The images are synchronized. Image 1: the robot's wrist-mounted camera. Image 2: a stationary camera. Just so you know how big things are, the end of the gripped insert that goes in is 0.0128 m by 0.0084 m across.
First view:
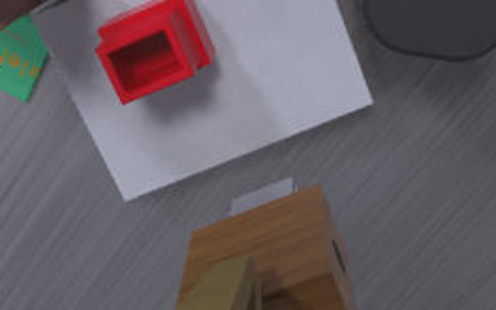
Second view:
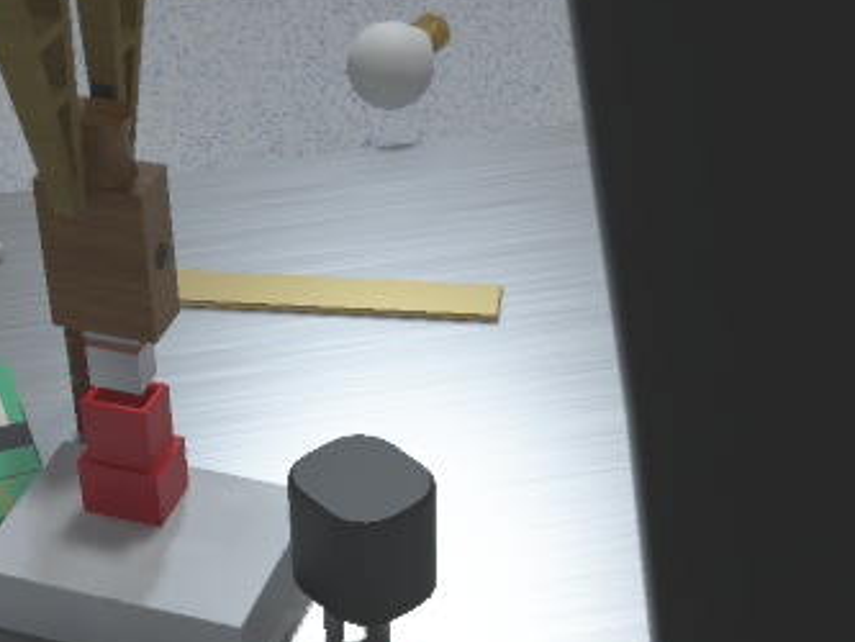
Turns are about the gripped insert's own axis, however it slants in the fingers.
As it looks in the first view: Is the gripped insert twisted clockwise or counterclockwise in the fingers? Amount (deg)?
Counterclockwise, 5.6°
